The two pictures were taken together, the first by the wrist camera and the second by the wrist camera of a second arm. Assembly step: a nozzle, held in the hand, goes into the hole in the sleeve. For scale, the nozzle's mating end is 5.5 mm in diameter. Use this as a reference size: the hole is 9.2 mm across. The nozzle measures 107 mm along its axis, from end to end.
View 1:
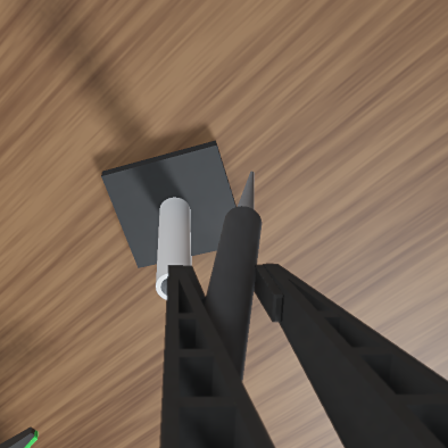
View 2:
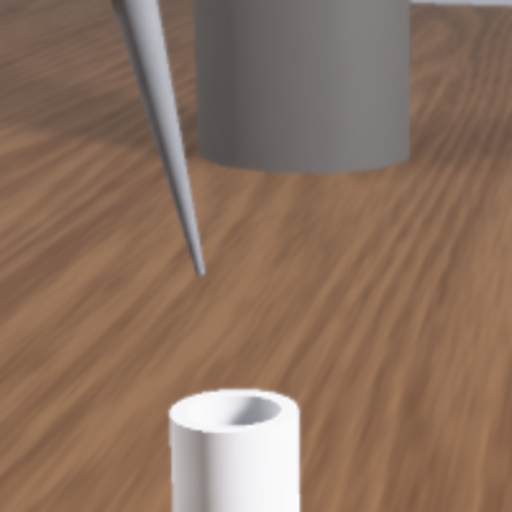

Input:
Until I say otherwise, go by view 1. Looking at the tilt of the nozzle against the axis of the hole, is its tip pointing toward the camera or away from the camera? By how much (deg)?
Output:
Away, 8°

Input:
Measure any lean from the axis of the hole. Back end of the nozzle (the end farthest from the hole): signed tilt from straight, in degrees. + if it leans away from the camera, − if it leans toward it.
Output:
-8°

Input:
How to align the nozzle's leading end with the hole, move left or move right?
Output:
Left

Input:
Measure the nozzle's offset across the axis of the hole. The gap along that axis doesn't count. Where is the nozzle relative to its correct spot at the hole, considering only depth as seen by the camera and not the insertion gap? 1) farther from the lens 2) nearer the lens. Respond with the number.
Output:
2
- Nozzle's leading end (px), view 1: (252, 172)
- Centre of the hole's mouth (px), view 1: (173, 287)
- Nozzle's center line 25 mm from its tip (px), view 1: (246, 204)
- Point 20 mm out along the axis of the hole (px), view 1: (173, 325)
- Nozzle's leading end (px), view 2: (200, 274)
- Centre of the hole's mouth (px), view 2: (234, 410)
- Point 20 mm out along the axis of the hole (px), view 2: (229, 211)
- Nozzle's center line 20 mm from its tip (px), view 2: (163, 120)
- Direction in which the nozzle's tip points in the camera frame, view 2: [0.17, 0.94, 0.29]
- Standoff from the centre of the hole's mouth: 0.3 mm
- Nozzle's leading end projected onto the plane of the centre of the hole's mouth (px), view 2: (200, 276)
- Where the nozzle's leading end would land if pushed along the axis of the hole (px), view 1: (251, 172)

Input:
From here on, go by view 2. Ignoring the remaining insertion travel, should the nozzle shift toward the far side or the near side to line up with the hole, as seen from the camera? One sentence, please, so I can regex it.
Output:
It should shift toward the near side.

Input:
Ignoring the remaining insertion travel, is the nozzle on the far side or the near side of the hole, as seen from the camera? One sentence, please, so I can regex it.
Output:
It is on the far side.
